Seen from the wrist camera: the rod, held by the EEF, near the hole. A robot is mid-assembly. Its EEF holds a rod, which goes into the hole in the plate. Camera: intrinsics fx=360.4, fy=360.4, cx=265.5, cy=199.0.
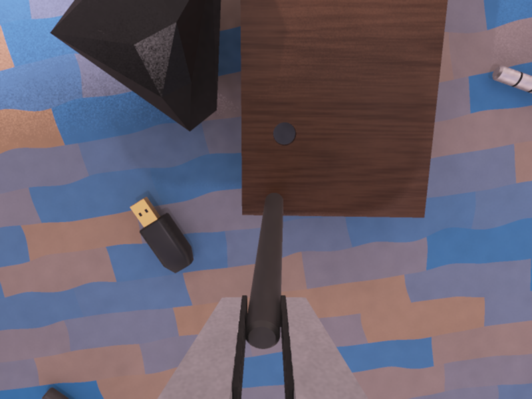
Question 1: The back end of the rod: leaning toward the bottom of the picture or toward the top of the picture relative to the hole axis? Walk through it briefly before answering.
Leading end at [274, 200]
50 mm back along its center line: [268, 268]
If it were straight, that would be at [273, 243]
The difference has a component of 26.4 px toward the bottom of the picture
At about 3.58 px/mm, that's 26.4 / 3.58 = 7.4 mm
Its back end leans asin(7.4 / 50) = 9° that way, so its leading end points toward the top of the picture
So: Down

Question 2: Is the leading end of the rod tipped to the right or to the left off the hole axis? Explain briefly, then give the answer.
Leading end at [274, 200]
50 mm back along its center line: [268, 268]
If it were straight, that would be at [273, 243]
The difference has a component of 5.3 px to the left
At about 3.8 px/mm, that's 5.3 / 3.8 = 1.4 mm
Its back end leans asin(1.4 / 50) = 2° that way, so its leading end points to the right
So: Right

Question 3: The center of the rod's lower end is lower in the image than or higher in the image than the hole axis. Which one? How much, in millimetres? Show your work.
Leading end at [274, 200], hole at [284, 134]
Gap along the axis ≈ 4.2 mm
Pushed straight in, it lands at [274, 198]
Its miss has a component of 64.3 px toward the bottom of the picture
Scale that way ≈ 2.5 px/mm
Offset = 64.3 / 2.5 = 25.7 mm
So: 25.7 mm lower
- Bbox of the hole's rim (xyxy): [273, 122, 296, 145]
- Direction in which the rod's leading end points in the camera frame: [0.05, -0.36, 0.93]
